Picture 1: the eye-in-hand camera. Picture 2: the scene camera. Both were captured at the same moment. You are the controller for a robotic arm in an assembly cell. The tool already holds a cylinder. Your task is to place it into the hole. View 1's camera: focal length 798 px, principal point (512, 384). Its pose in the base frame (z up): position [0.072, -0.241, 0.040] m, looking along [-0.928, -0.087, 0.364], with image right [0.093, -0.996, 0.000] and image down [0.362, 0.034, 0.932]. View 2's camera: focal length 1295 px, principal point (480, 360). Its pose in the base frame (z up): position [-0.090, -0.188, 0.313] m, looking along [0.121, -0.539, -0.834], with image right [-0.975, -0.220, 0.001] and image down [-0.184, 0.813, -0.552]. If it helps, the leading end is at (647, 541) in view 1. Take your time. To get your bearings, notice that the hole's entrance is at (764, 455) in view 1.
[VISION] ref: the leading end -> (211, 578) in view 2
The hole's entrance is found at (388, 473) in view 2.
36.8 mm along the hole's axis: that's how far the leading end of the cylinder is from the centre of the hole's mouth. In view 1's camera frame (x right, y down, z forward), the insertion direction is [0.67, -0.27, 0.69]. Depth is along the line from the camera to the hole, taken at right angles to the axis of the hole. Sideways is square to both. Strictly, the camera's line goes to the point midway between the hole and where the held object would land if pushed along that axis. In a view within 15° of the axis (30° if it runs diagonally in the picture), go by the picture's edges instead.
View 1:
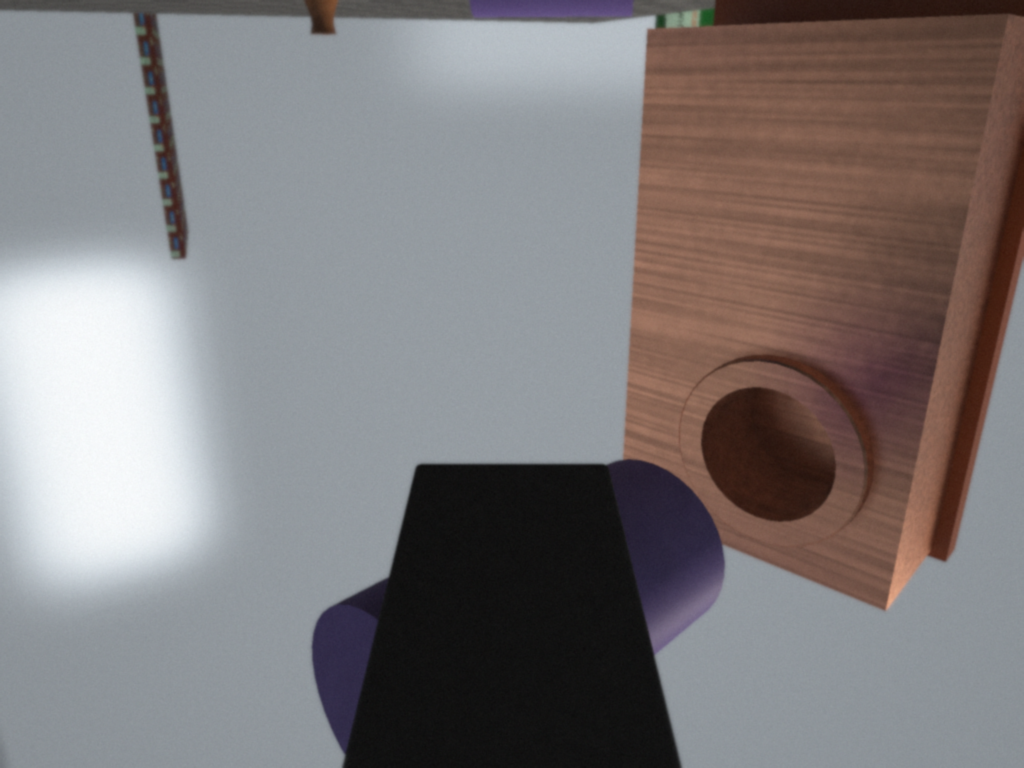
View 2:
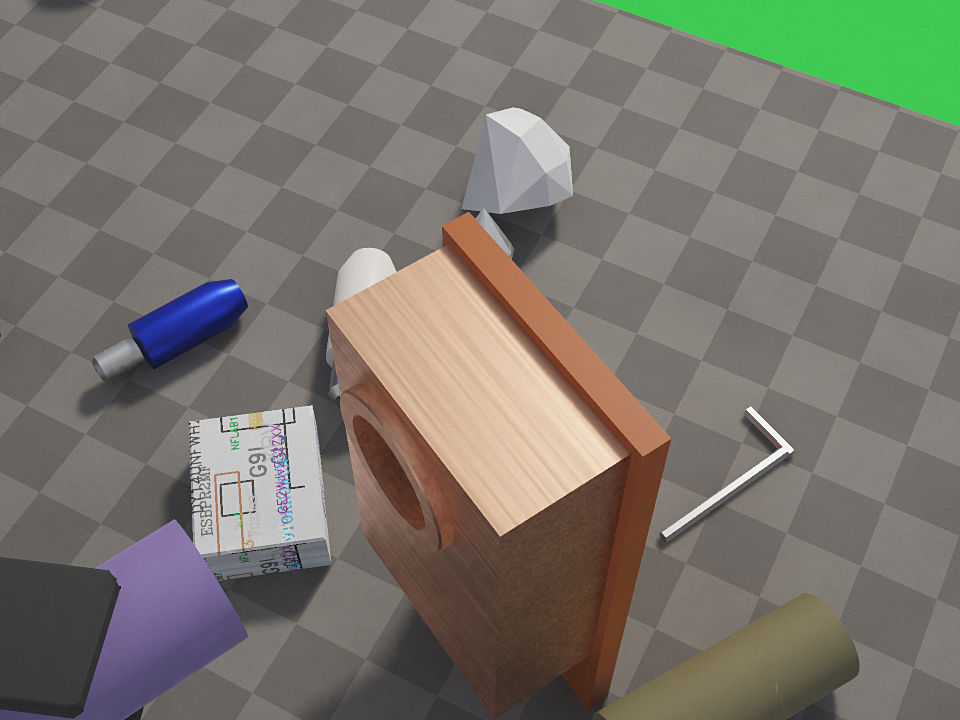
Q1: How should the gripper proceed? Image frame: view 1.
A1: It's lined up and straight, so slide it straight in.
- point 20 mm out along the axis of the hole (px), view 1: (706, 497)
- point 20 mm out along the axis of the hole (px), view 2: (294, 529)
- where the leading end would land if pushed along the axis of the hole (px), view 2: (388, 473)
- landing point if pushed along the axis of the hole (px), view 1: (764, 455)
